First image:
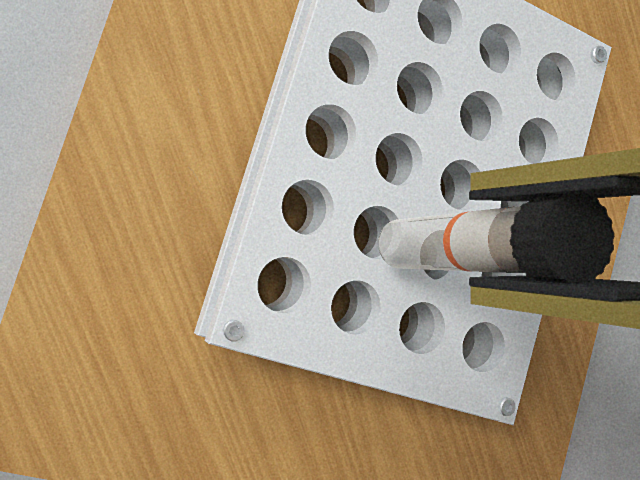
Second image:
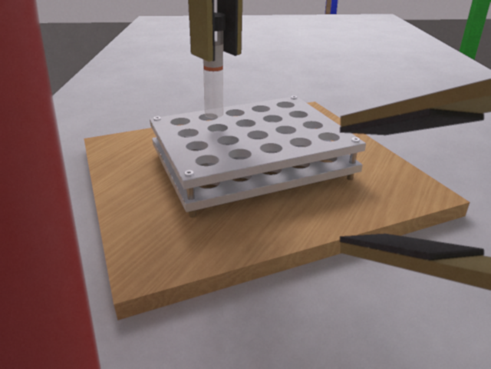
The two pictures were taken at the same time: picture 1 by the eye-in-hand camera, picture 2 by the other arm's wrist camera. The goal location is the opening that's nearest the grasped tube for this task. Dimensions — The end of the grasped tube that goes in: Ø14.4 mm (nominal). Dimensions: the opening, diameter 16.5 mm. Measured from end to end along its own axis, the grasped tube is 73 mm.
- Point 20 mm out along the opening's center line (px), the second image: (216, 103)
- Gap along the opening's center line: 12.1 mm

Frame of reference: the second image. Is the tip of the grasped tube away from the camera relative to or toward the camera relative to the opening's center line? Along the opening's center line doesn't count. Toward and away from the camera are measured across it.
Toward

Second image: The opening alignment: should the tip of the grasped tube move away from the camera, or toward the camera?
Away
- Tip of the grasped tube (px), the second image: (214, 115)
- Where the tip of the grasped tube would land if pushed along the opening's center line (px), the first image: (380, 243)
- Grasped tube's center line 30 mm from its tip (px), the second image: (213, 76)
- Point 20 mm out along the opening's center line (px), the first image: (408, 231)
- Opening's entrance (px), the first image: (377, 232)
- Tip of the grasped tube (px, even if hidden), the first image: (398, 244)
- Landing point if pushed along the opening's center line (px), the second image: (214, 129)
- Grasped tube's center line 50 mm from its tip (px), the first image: (504, 240)
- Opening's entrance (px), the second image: (217, 127)
